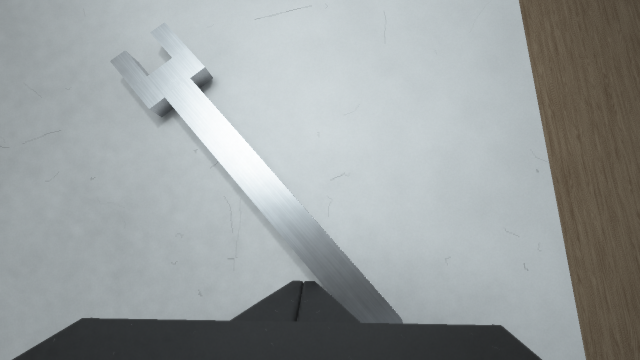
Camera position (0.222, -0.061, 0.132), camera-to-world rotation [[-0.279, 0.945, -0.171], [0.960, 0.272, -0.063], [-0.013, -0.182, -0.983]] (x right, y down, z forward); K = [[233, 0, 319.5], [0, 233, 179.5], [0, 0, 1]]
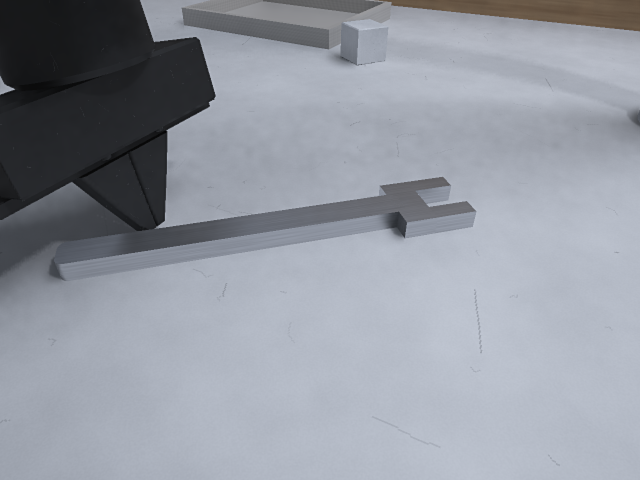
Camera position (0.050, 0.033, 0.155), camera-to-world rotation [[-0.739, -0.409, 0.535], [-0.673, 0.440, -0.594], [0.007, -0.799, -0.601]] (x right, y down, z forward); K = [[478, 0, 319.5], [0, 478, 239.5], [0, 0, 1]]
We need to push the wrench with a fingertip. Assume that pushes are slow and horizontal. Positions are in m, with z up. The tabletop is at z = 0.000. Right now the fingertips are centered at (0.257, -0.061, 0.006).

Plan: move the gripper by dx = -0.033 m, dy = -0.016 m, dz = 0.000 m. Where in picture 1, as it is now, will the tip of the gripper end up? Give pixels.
(293, 218)

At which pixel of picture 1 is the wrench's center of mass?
(241, 160)

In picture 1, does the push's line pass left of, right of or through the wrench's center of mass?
Right of it

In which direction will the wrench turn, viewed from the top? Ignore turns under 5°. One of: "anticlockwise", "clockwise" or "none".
anticlockwise

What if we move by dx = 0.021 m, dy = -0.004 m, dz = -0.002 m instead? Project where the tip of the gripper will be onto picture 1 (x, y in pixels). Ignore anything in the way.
(284, 331)
